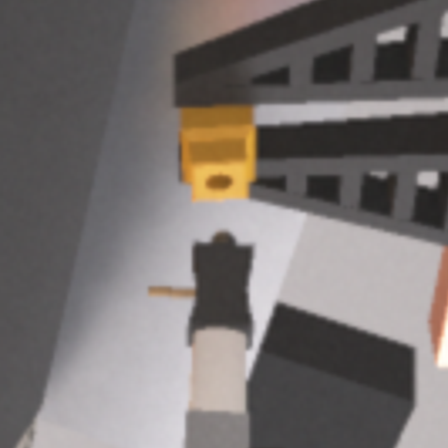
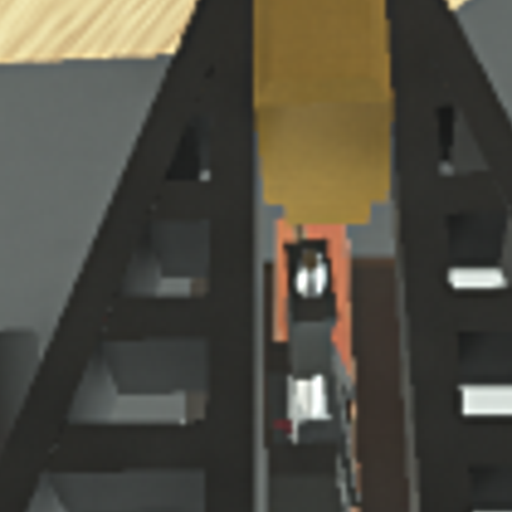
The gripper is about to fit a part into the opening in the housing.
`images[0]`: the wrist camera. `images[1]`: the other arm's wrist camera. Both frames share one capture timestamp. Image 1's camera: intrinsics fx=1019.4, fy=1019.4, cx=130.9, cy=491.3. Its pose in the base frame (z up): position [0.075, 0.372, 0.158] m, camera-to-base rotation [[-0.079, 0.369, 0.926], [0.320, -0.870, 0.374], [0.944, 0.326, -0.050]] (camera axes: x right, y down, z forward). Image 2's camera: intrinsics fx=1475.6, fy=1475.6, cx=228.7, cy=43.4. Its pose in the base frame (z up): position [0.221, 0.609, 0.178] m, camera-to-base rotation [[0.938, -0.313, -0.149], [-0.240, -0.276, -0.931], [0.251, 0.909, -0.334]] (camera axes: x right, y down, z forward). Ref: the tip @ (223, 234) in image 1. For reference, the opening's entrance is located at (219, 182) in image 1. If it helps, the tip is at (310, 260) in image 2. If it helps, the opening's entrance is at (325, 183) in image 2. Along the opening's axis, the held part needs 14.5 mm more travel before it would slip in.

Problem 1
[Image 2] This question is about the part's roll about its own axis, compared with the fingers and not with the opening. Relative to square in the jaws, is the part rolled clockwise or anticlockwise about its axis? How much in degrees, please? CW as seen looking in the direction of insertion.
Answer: Hard to tell from this view: probably between 14° clockwise and 16° anticlockwise. A closer look or another angle would help.

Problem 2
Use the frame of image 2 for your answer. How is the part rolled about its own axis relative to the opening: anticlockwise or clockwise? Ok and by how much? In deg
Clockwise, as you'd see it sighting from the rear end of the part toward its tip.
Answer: Can't tell exactly from this view: somewhere between 15° clockwise and 15° anticlockwise. I'd look again from closer, or from another side.

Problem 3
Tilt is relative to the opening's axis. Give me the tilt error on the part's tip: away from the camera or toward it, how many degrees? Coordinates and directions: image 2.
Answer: Toward the camera, 3°

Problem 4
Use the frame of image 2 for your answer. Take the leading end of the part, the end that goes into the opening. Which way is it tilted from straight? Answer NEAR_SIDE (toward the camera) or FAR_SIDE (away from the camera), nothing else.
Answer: NEAR_SIDE

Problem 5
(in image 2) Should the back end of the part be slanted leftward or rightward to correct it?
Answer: It should be slanted rightward.

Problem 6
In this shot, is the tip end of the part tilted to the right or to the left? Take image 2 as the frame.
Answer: It's tilted to the right.

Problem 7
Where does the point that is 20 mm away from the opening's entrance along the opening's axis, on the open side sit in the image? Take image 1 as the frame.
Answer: (221, 269)

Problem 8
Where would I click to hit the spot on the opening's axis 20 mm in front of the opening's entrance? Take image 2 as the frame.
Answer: (329, 280)

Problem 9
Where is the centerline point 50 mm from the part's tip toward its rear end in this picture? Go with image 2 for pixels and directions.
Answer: (308, 422)

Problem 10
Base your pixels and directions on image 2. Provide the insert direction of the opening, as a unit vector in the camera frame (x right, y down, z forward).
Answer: [-0.07, -0.57, -0.82]

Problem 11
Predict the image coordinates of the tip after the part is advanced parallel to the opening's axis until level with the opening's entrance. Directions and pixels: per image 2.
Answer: (306, 188)

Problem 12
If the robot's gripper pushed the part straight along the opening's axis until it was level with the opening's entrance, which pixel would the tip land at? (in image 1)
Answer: (221, 173)
